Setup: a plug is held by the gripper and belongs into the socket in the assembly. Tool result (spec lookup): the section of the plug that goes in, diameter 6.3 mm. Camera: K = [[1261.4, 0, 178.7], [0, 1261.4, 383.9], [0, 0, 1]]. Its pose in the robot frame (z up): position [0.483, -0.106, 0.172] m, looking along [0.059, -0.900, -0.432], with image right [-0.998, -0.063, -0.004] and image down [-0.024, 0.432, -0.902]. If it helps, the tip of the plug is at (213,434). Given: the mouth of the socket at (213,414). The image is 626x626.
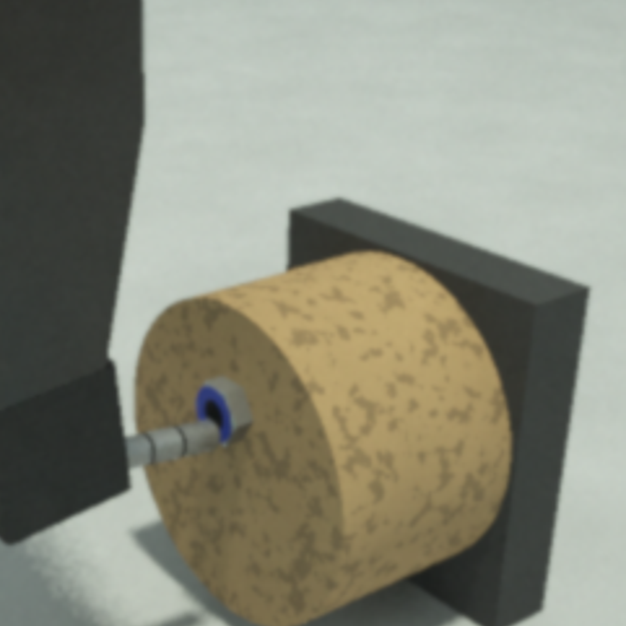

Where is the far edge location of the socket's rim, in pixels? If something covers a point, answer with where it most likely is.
(205,417)

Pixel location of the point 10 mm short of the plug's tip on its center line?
(173,443)

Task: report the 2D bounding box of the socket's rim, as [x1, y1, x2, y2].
[204, 398, 223, 430]

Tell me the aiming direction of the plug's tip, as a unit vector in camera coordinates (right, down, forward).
[0.81, -0.14, 0.58]

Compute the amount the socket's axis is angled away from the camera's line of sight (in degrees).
58

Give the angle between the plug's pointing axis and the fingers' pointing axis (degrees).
77

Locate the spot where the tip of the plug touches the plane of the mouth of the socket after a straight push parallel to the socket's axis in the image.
(222,431)

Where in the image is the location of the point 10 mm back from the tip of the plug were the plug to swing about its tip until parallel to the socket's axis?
(173,448)

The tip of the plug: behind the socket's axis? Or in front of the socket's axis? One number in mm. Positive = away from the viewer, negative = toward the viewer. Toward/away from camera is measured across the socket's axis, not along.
-1.0

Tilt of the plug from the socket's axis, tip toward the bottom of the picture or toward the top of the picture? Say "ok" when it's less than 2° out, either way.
Down

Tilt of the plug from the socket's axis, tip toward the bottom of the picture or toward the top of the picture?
Down

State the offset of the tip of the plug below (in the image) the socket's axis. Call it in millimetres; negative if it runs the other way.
3.8

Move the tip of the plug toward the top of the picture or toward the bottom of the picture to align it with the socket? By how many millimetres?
3.8 mm up

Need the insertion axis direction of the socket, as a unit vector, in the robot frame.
[-0.78, -0.63, 0.00]

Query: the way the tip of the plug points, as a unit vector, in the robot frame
[-0.77, -0.63, -0.12]
